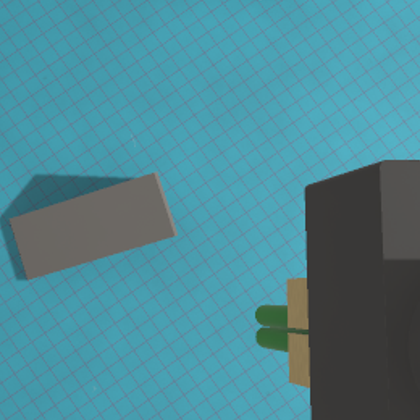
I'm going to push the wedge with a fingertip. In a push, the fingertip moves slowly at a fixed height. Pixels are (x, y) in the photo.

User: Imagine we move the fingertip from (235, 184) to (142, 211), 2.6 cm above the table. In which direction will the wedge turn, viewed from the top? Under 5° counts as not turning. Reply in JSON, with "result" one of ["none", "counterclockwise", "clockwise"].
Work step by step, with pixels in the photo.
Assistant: In the photo, it goes mostly left.
The center of mass is at (109, 221). Projected to the push's height, it's at (113, 219).
The push's line passes through the center of mass.
Pushing left, through the center of mass, slides it with almost no turn.
Answer: {"result": "none"}
